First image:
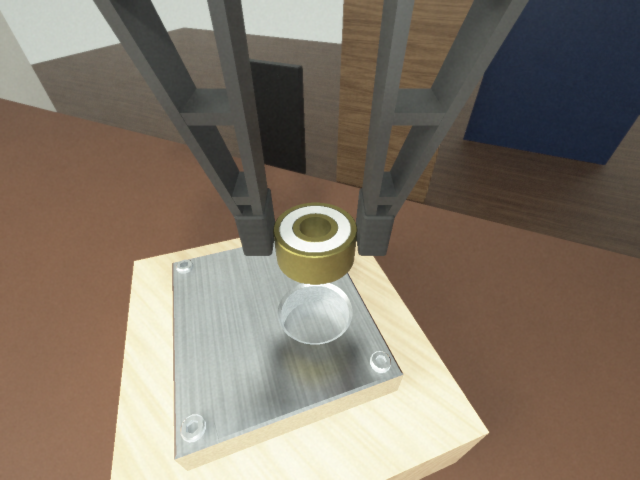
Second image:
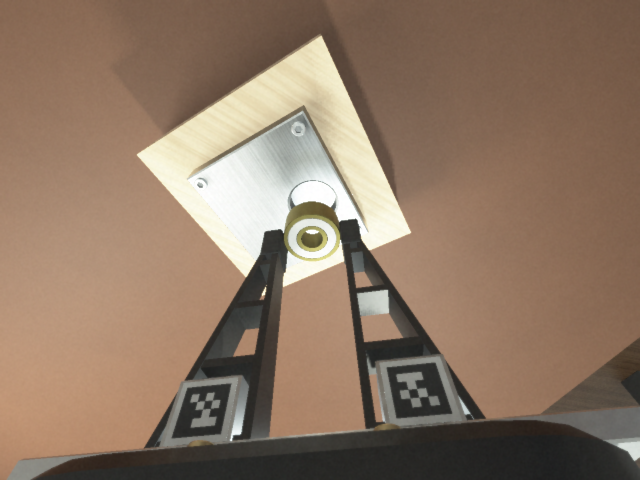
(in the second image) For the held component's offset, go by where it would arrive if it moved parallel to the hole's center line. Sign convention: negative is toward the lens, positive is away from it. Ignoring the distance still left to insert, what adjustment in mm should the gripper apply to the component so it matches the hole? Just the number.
3.0

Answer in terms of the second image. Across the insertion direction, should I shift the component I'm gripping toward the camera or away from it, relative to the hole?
I should shift it away from the camera.
